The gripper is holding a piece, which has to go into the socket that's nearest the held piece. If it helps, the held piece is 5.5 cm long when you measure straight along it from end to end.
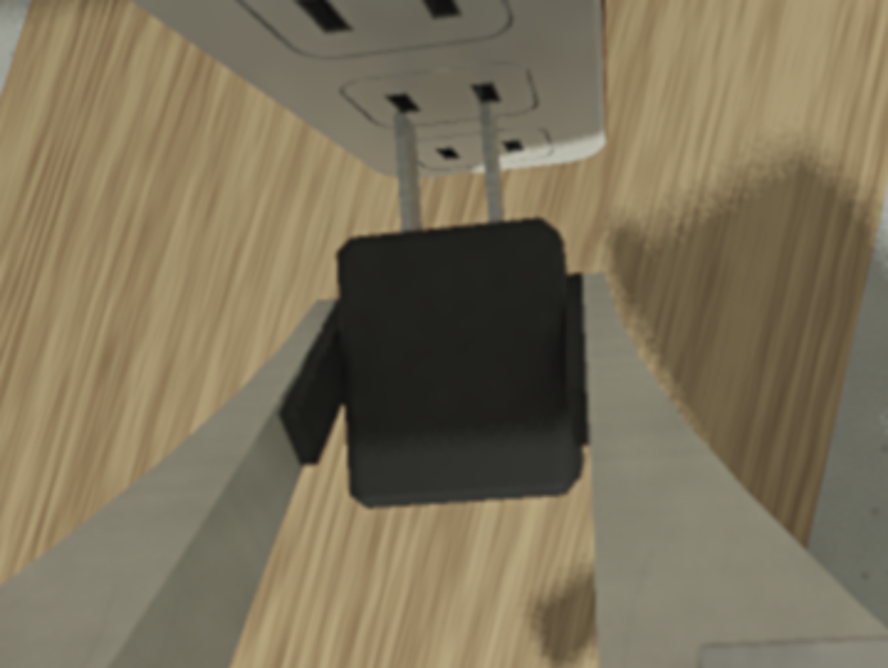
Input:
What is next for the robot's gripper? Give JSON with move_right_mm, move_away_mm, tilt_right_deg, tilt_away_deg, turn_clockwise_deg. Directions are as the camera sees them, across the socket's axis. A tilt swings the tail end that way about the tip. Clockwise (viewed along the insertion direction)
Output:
{"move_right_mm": 0.0, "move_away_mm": 0.0, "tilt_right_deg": 0, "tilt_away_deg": 0, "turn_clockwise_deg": 0}

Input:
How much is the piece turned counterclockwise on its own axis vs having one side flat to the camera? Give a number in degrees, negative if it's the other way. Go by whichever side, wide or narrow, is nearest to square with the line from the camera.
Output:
12

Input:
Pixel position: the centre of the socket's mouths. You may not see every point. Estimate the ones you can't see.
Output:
(444, 98)

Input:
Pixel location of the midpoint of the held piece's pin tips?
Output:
(446, 113)

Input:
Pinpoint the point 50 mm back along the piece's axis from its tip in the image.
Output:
(471, 454)

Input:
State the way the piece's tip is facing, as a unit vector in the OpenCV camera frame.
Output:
[-0.09, -0.99, 0.11]

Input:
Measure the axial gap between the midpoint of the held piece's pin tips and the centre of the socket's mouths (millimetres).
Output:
2.2 mm

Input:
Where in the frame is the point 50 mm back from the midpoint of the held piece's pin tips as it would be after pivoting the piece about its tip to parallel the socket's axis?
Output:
(471, 454)

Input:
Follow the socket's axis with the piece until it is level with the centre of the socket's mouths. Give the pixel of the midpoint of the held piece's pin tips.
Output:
(444, 98)
